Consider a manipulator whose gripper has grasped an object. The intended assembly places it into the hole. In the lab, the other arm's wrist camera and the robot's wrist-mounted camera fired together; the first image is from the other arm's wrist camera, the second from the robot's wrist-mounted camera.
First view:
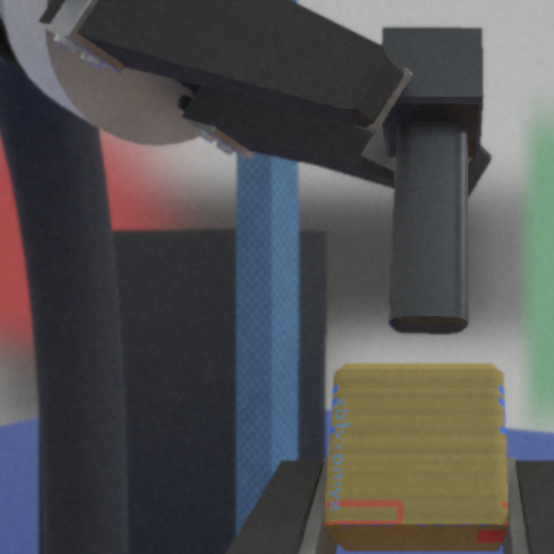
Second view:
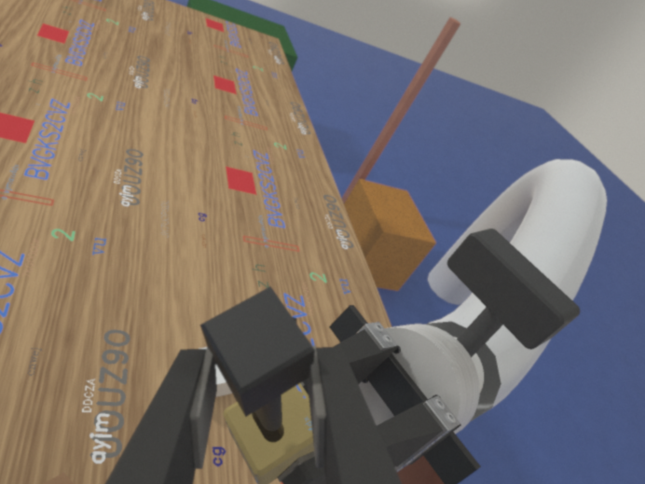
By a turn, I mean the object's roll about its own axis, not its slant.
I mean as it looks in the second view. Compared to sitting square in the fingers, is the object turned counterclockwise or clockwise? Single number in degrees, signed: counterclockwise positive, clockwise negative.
31

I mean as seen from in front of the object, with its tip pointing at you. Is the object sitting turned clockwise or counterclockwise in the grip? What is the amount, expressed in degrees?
clockwise, 31°

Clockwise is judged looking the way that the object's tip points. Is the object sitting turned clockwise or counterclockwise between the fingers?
counterclockwise

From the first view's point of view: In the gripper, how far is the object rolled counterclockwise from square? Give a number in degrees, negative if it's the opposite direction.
-31
